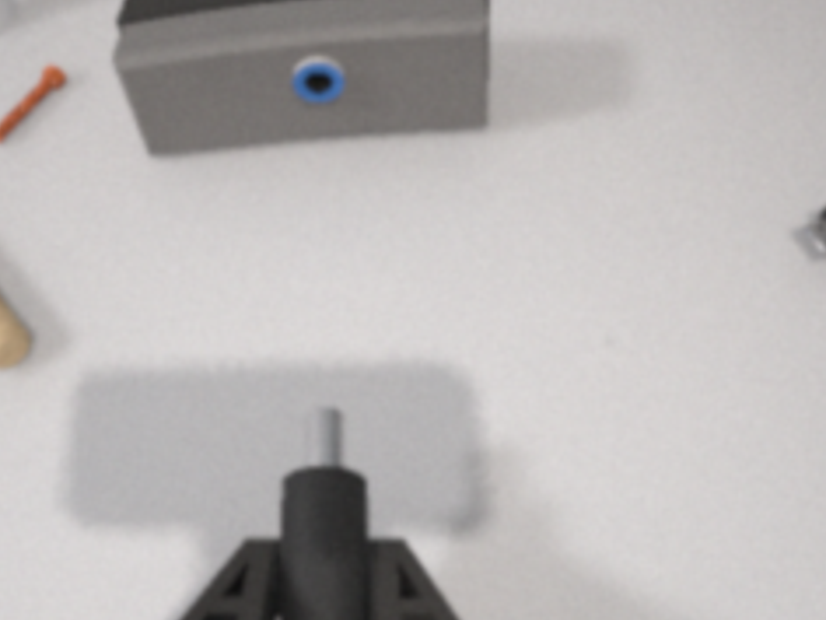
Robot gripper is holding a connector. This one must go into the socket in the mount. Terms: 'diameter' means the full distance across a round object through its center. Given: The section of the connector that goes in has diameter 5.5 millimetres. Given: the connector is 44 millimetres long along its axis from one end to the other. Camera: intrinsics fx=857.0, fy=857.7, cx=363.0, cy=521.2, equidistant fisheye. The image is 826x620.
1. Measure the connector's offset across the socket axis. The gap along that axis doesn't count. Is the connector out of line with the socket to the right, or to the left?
right
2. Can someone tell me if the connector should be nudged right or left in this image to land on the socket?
It should be nudged left.
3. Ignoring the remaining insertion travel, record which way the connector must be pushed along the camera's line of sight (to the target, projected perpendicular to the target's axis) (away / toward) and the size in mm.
Away, 3 mm
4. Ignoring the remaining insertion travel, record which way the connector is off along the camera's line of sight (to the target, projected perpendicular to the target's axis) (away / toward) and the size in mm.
Toward, 3 mm
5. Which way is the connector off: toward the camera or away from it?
Toward the camera, 3 mm.
